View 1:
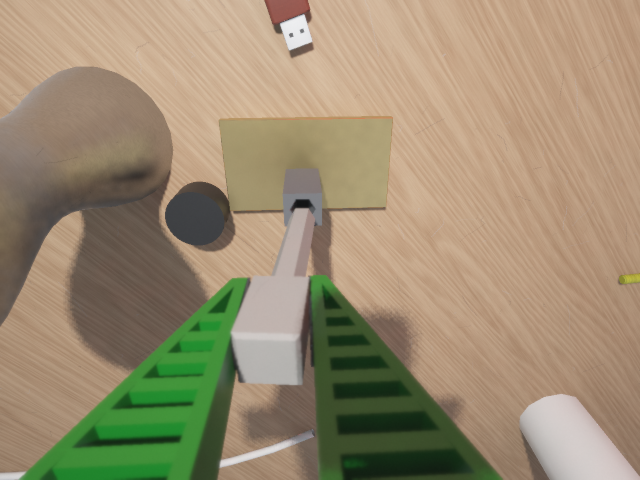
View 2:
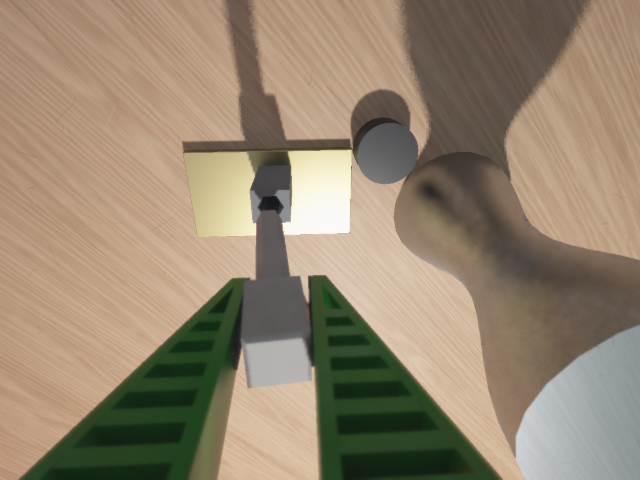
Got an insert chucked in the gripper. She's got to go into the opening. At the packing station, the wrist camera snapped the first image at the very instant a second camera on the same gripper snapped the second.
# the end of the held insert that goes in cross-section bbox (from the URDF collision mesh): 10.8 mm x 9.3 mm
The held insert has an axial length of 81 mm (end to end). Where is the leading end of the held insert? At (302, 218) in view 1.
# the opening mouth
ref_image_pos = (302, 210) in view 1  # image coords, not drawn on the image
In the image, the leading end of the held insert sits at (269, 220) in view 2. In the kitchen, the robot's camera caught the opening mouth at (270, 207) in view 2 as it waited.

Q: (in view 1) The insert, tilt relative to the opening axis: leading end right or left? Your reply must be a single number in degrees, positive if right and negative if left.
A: 6

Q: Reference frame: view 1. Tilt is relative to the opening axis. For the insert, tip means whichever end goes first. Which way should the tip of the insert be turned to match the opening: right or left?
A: Left

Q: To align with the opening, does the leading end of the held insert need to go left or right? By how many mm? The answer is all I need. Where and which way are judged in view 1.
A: right, 0.3 mm

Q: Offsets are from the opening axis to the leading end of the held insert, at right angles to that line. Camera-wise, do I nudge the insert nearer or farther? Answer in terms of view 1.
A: farther

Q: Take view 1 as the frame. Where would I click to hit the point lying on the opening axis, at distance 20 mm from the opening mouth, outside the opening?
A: (303, 228)

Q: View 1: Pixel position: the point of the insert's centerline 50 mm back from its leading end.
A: (286, 285)

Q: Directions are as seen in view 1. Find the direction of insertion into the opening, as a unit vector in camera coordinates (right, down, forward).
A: [-0.05, -0.45, 0.89]

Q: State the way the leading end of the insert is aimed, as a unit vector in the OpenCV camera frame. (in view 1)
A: [0.05, -0.45, 0.89]

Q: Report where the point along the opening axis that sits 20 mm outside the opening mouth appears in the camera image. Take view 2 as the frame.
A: (266, 225)

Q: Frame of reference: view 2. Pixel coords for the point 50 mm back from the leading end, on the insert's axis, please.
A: (273, 287)

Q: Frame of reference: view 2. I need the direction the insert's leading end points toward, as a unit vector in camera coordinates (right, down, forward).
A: [-0.15, -0.44, 0.89]

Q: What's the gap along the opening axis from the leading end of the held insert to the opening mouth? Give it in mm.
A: 12.6 mm

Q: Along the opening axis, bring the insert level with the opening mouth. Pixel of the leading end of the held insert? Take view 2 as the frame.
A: (271, 209)

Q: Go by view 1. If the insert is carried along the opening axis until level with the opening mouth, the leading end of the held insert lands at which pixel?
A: (302, 207)

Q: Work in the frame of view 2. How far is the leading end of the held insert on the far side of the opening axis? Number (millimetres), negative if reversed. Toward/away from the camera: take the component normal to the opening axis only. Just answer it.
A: 1.1

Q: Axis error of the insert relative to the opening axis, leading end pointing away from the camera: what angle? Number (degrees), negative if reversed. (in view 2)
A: 1
